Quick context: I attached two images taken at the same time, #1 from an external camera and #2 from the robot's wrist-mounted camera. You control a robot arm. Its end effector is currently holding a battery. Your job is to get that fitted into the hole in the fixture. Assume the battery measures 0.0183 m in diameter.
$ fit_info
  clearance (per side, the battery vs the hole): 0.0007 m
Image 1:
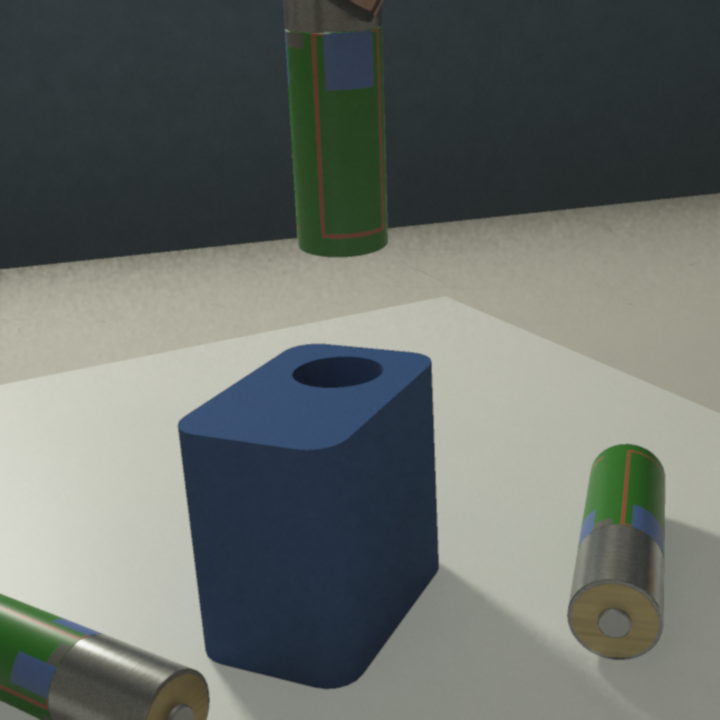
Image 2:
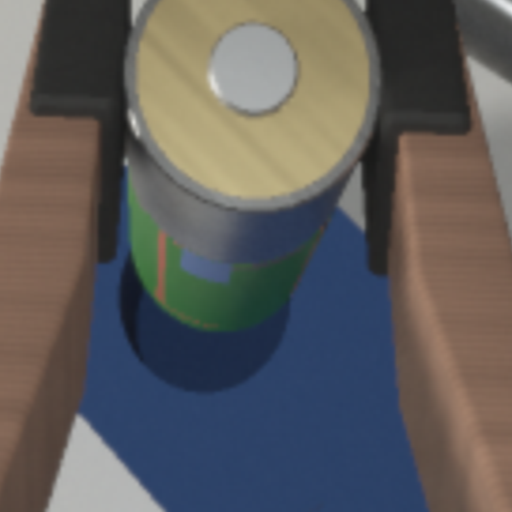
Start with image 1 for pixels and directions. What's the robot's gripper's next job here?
Swing the battery's rear end 4 deg farther from the camera, pivoting on its tip. Shift the battery 2.8 mm left and 2.2 mm farther from the camera. Then push it straight in.
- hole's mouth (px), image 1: (337, 371)
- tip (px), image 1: (343, 244)
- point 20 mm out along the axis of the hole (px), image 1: (331, 281)
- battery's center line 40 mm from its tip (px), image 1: (334, 41)
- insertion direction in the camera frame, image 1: [0.06, 0.94, 0.33]
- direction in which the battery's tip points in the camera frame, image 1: [0.04, 0.92, 0.40]
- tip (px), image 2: (220, 230)
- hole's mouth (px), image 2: (204, 294)
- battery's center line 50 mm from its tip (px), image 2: (243, 119)
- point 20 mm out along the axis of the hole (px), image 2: (195, 266)
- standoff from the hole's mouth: 28.0 mm
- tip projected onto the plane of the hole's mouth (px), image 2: (230, 274)
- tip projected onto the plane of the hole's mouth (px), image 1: (351, 374)
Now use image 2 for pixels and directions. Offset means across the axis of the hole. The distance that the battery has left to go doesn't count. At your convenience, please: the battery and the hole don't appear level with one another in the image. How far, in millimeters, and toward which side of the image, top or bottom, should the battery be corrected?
Toward the bottom, 2.1 mm
